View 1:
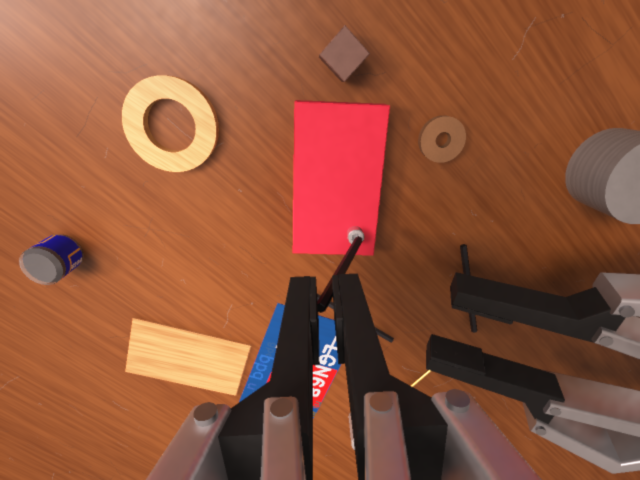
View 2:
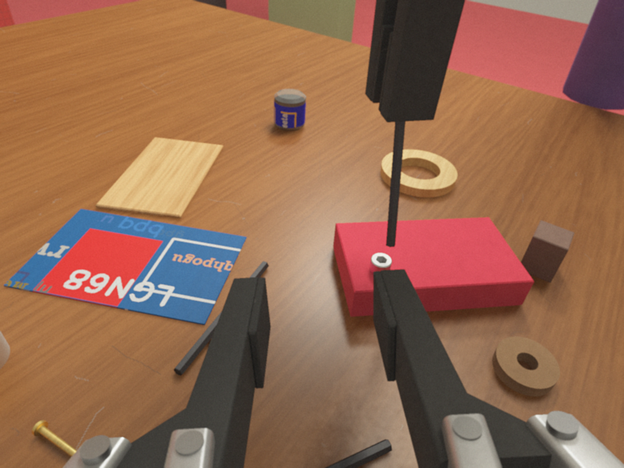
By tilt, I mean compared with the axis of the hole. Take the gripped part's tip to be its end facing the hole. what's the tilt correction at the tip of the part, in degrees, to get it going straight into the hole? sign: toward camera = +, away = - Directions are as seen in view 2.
-17°
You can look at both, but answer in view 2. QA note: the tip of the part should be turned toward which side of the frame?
Left
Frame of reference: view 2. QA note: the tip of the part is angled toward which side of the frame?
Right
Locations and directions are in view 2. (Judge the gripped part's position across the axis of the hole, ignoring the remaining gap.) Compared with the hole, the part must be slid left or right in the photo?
Left
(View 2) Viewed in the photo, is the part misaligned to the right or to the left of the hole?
Right
